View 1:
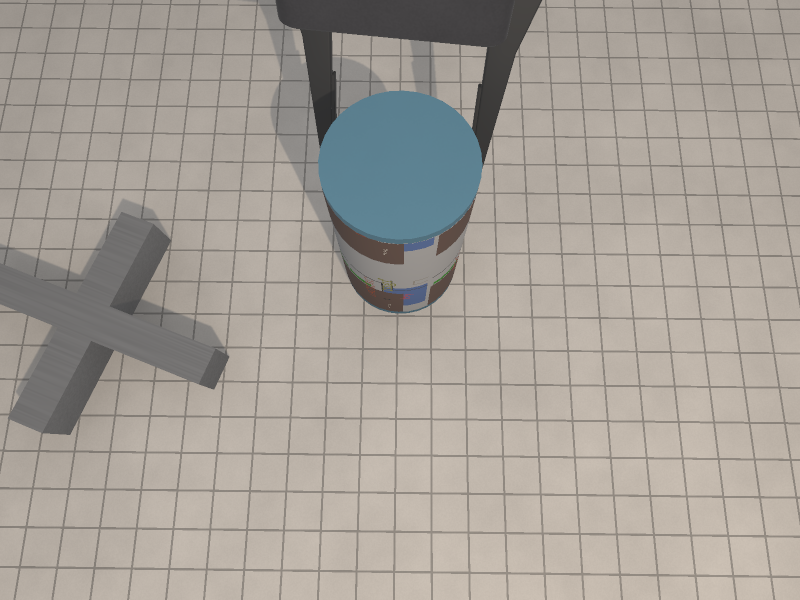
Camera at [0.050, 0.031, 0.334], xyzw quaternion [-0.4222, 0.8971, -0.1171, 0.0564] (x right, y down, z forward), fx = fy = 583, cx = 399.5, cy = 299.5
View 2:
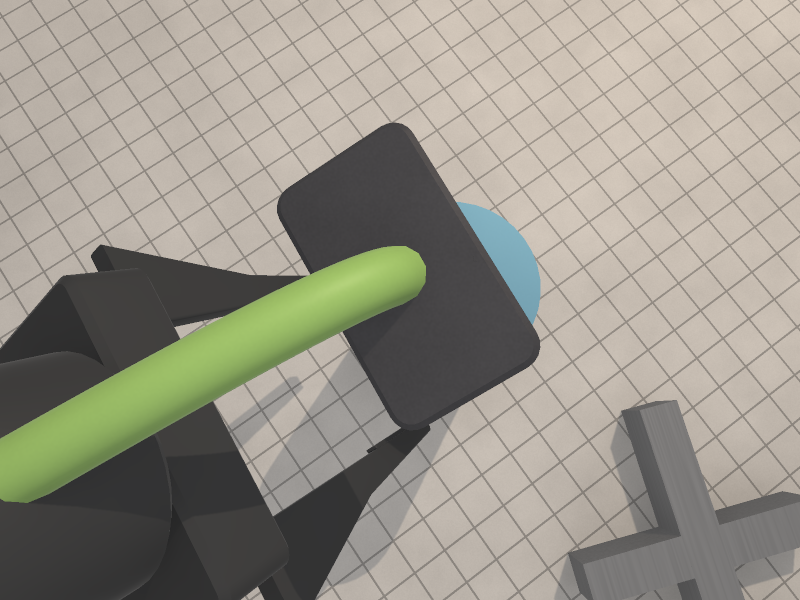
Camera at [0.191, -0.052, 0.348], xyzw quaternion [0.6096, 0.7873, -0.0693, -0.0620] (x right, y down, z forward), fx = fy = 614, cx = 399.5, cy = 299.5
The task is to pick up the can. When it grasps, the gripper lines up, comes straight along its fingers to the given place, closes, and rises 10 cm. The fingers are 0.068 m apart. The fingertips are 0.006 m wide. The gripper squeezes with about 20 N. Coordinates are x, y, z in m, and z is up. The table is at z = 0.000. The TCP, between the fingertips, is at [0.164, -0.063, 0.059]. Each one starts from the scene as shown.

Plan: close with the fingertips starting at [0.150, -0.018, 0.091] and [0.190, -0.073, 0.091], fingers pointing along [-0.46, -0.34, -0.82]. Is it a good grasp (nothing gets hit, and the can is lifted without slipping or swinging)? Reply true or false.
false

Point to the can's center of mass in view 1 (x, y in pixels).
[400, 221]

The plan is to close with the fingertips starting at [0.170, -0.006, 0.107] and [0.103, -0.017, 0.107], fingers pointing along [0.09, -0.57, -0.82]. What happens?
It slips out as the fingers close.
